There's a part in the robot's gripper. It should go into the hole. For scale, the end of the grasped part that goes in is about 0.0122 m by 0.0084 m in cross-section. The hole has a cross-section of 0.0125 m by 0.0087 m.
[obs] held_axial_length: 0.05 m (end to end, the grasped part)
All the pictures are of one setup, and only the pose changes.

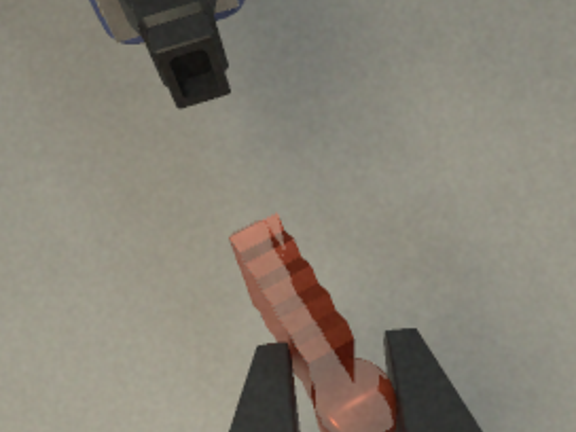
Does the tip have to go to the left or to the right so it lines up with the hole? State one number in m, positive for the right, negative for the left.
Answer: -0.0006
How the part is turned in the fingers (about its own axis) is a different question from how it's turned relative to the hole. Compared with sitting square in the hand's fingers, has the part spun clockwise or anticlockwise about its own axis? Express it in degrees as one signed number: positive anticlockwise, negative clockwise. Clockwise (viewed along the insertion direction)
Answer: 1
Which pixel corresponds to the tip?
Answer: (250, 242)
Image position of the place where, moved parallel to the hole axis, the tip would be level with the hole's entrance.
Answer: (195, 68)

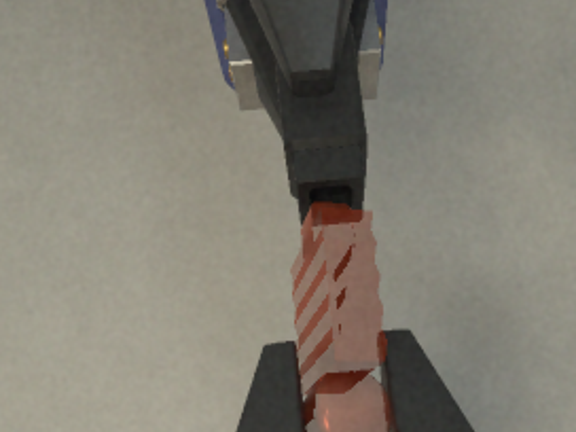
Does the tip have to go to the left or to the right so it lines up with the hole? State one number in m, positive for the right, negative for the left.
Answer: 0.0015
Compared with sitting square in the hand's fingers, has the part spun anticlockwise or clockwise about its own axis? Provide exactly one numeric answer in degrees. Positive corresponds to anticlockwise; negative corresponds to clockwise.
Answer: -16
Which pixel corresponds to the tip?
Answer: (325, 217)
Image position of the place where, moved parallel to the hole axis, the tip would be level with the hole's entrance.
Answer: (323, 203)

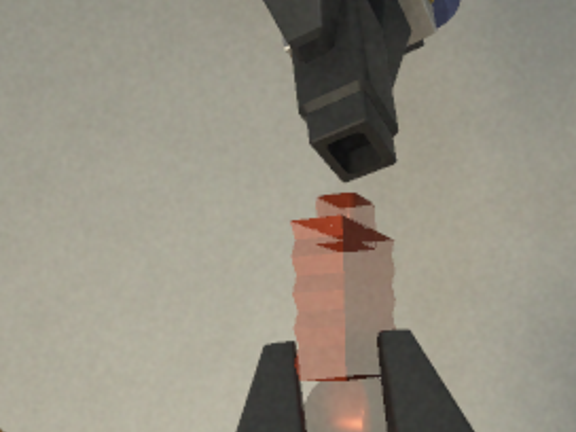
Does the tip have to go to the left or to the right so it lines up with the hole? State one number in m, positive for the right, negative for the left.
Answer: 0.0031
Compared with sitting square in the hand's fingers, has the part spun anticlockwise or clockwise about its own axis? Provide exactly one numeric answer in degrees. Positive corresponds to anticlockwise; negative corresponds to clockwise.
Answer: 26
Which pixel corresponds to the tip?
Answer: (346, 200)
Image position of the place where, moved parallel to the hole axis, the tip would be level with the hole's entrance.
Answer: (335, 124)

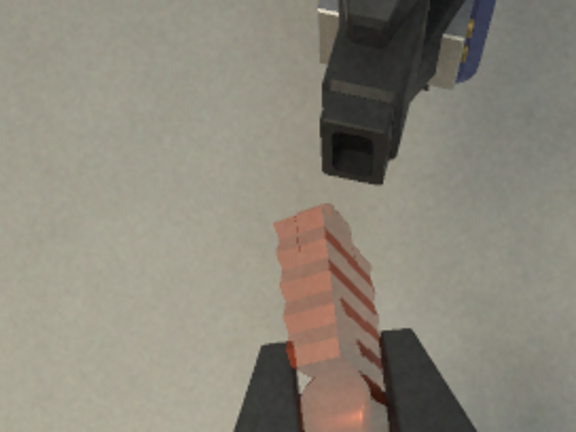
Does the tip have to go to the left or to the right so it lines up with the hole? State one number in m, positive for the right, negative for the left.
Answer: 0.0023
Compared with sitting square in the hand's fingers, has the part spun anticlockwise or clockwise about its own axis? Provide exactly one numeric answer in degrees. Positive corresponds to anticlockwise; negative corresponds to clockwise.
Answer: 22
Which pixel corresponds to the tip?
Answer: (323, 221)
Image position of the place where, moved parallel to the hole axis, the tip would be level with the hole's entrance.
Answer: (338, 164)

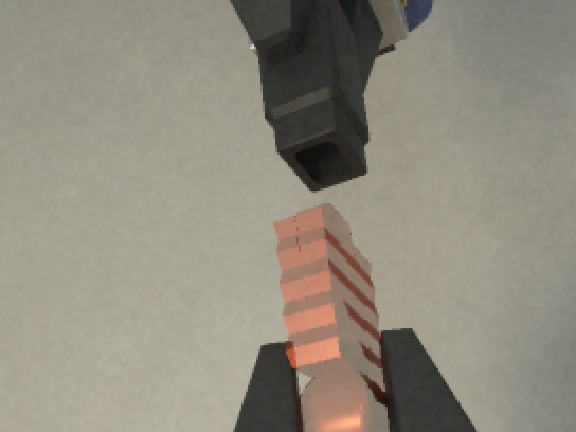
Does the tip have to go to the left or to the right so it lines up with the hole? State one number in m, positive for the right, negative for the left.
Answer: 0.0017
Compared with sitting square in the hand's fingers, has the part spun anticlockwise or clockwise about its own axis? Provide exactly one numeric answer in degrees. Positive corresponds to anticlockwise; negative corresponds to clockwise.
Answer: 22
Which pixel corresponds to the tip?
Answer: (323, 221)
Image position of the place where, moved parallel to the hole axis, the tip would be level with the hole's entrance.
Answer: (317, 174)

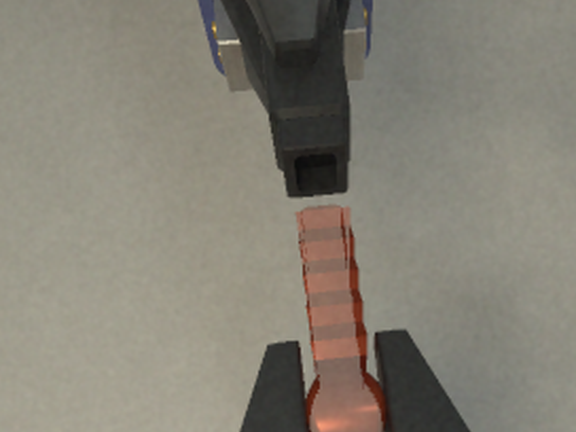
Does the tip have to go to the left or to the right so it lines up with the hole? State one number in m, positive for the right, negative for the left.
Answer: 0.0000
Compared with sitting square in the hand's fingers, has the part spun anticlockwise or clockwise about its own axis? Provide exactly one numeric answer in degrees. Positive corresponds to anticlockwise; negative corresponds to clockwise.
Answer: 0
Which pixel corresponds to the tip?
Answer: (322, 221)
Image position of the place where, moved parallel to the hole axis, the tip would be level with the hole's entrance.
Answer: (316, 173)

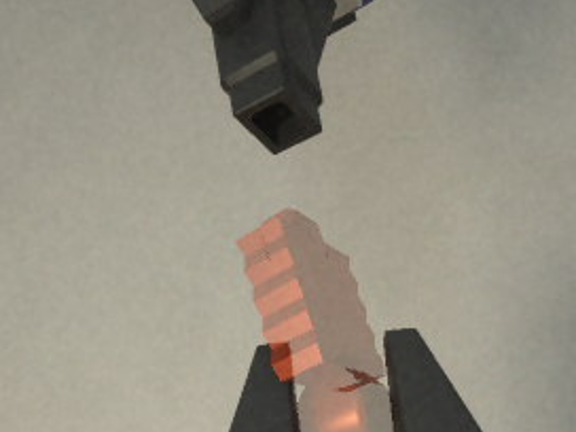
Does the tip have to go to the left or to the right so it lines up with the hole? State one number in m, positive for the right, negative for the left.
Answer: 0.0019
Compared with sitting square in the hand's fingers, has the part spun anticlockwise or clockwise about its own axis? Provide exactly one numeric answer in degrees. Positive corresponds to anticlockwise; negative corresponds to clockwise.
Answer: 30
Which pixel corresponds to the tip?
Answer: (288, 225)
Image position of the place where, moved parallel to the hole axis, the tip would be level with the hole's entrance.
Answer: (268, 113)

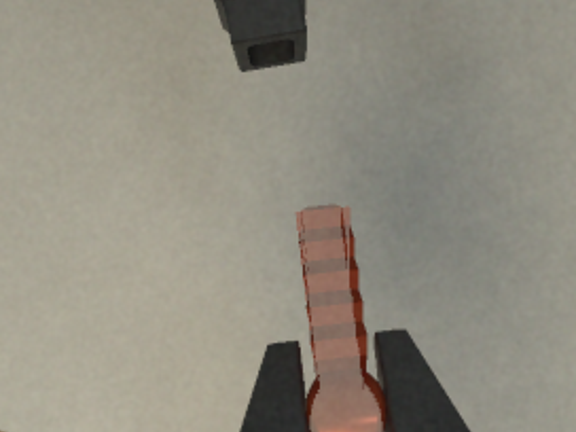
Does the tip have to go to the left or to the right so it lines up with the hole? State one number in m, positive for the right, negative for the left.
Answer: -0.0037
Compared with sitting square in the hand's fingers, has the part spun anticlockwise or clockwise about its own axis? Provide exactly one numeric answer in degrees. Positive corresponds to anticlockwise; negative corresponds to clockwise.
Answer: 0
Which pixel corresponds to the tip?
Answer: (322, 221)
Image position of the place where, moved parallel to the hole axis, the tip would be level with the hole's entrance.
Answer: (291, 56)
